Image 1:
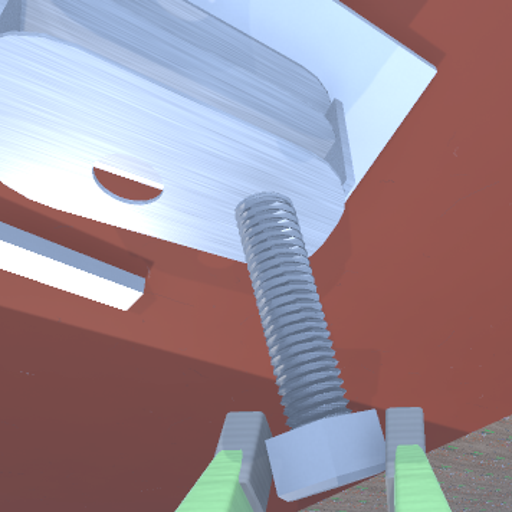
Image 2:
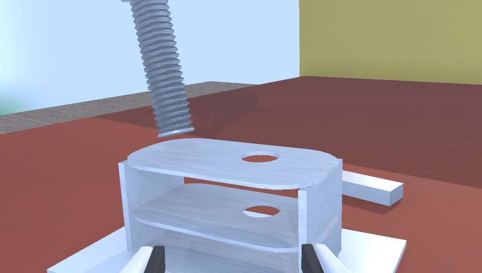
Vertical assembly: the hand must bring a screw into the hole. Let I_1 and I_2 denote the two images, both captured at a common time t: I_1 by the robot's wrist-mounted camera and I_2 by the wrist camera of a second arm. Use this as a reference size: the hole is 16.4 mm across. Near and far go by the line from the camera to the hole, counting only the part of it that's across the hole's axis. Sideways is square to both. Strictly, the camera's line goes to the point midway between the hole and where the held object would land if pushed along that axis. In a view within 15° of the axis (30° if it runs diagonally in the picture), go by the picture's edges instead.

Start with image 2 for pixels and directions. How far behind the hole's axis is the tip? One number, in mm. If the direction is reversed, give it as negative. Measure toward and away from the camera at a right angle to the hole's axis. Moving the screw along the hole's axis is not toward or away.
3.4
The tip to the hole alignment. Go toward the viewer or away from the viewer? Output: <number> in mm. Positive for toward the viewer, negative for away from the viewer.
3.4
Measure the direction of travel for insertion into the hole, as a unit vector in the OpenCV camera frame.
[0.04, 0.97, 0.23]
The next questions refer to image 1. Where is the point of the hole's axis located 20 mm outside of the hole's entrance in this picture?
x=118, y=235
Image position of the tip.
x=264, y=208
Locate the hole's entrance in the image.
x=129, y=180
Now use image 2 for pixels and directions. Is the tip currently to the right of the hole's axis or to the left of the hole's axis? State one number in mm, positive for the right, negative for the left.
-34.1
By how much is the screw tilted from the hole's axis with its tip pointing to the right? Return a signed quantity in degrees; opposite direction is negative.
9
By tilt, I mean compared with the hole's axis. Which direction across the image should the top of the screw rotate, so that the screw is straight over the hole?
Right
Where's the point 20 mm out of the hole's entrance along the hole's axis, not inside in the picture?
x=258, y=109
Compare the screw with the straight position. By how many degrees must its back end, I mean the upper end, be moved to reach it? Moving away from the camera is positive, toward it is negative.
-15°
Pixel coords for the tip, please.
x=176, y=134
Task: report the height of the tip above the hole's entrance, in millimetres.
10.6 mm
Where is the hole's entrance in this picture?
x=259, y=156
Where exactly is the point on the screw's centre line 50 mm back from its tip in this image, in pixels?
x=152, y=16
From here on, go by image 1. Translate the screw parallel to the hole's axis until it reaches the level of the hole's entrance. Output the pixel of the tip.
x=263, y=182
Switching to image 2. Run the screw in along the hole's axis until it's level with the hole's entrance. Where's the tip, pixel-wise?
x=178, y=158
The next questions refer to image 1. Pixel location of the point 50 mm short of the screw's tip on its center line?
x=310, y=383
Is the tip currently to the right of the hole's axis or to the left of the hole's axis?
Right
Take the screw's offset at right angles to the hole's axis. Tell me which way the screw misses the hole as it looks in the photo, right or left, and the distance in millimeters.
Right, 33.1 millimeters
